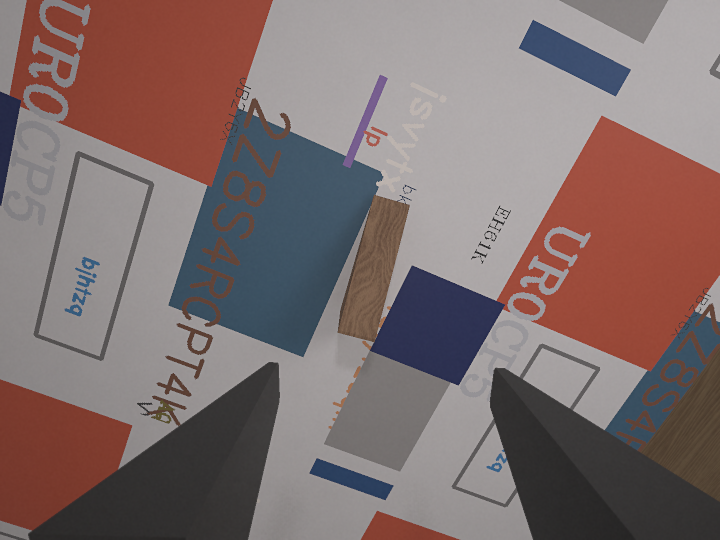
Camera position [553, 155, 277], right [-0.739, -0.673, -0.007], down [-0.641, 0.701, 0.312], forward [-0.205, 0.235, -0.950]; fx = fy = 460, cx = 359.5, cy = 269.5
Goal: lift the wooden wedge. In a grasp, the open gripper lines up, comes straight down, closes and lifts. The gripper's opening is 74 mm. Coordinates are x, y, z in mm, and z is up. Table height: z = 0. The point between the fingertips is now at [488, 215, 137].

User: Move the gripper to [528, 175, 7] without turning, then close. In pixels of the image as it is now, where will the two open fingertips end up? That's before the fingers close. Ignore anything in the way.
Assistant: [308, 175] and [436, 178]

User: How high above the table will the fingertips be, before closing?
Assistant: 7 mm

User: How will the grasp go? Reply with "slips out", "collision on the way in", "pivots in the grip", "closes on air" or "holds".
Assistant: closes on air
